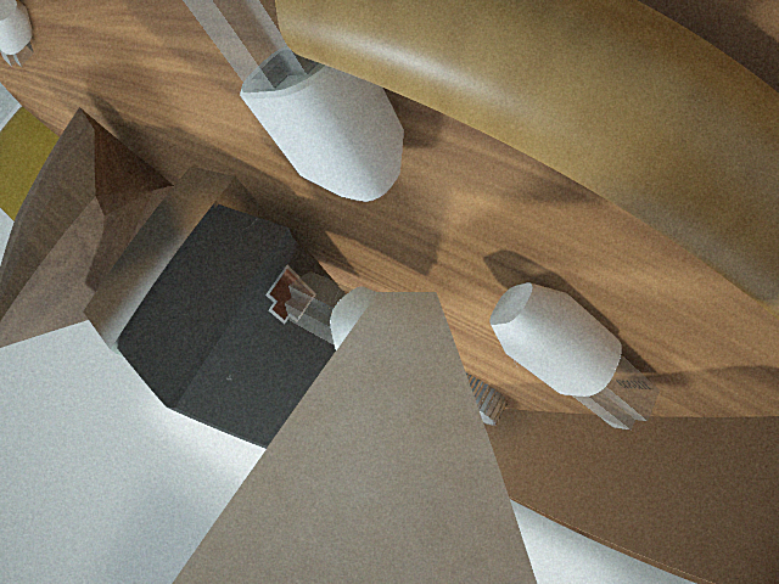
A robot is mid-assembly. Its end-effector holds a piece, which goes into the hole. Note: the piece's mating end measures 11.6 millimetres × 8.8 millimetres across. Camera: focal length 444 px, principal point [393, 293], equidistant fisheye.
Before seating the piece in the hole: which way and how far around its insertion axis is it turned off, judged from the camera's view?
clockwise 26°
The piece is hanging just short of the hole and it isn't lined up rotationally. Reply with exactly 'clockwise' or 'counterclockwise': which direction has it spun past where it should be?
clockwise
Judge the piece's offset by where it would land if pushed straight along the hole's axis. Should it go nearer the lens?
Yes
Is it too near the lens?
No
